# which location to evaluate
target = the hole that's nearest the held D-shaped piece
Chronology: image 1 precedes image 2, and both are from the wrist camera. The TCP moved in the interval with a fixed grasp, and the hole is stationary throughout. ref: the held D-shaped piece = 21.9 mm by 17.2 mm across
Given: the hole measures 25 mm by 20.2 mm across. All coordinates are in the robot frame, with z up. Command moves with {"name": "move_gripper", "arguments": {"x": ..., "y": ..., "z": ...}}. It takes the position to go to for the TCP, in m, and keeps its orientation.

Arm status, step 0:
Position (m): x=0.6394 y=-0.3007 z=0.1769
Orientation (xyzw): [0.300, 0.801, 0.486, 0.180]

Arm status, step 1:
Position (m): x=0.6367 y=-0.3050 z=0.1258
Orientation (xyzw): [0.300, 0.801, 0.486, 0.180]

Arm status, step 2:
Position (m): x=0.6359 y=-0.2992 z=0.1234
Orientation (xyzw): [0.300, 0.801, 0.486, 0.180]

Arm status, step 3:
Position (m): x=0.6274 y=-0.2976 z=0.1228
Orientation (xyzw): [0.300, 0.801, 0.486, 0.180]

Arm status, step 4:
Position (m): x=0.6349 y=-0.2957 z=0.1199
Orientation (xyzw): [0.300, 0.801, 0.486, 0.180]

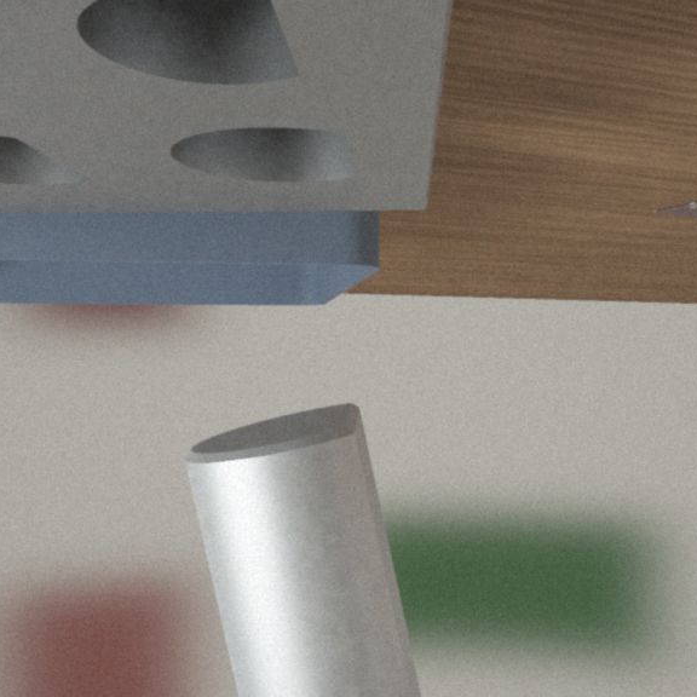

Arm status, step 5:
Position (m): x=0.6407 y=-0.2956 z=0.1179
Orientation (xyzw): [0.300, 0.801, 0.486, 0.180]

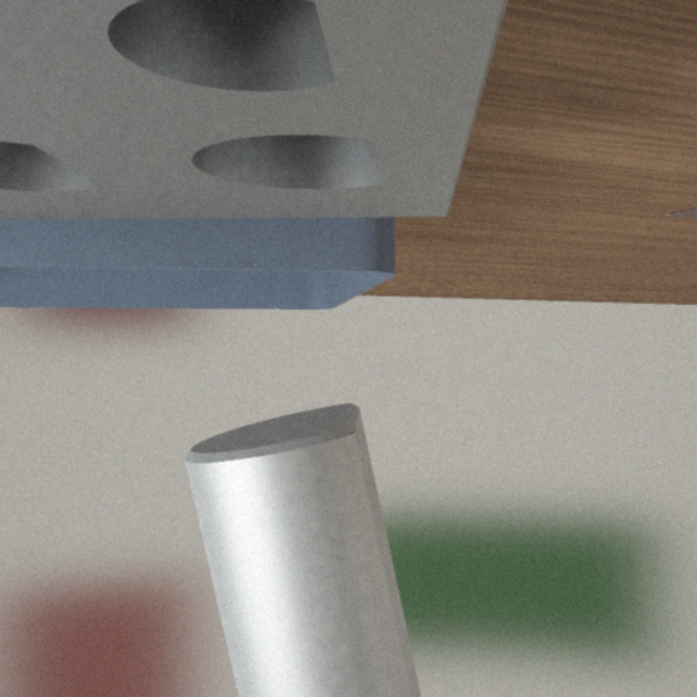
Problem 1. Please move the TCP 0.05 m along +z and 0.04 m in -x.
{"name": "move_gripper", "arguments": {"x": 0.6007, "y": -0.2956, "z": 0.1679}}
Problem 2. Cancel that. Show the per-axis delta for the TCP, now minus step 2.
x=0.0048 y=0.0036 z=-0.0055
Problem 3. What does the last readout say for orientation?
[0.300, 0.801, 0.486, 0.180]
